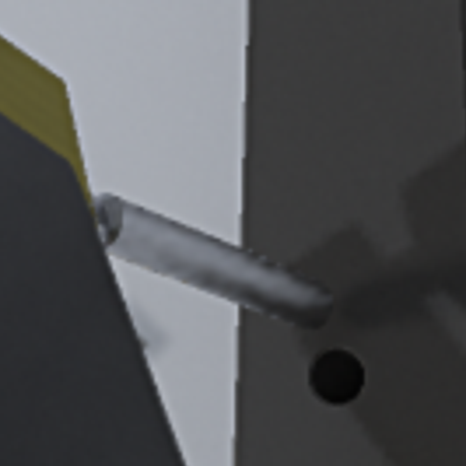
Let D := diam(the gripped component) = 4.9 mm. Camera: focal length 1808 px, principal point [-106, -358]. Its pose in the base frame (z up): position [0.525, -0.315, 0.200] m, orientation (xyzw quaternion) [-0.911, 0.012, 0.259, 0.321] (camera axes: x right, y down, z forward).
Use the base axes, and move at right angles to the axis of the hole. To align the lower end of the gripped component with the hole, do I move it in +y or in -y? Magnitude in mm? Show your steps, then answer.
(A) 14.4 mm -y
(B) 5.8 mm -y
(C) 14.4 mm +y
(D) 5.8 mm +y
Move right ≈ 0.4 mm, along [0.99, 0.16, 0.00]
Move down in the image ≈ 5.9 mm, along [0.16, -0.99, 0.00]
y: 0.4 × 0.16 + 5.9 × -0.99 = -5.8 mm
Final answer: B

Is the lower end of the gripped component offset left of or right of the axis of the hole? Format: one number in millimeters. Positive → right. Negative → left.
-0.4

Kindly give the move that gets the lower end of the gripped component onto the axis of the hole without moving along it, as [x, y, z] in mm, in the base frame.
[1.4, -5.8, 0.0]

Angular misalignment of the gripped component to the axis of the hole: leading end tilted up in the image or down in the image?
up

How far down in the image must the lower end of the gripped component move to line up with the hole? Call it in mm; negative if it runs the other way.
5.9

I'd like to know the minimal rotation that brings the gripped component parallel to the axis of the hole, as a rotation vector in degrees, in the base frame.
[-5, 16, 0]

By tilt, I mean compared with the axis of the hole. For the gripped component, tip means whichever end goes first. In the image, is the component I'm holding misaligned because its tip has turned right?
Yes

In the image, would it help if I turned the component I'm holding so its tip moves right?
No

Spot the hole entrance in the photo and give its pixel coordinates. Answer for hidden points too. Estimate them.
[337, 375]

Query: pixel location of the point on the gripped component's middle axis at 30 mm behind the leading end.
[119, 228]

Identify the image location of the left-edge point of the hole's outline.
[311, 380]

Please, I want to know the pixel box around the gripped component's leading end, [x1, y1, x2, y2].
[297, 285, 331, 326]

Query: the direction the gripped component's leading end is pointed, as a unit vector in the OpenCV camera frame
[0.71, 0.43, 0.56]

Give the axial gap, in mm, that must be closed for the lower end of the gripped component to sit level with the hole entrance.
3.0 mm

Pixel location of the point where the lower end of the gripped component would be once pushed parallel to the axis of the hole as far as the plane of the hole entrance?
[323, 315]

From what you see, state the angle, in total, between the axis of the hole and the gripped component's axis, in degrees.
16°
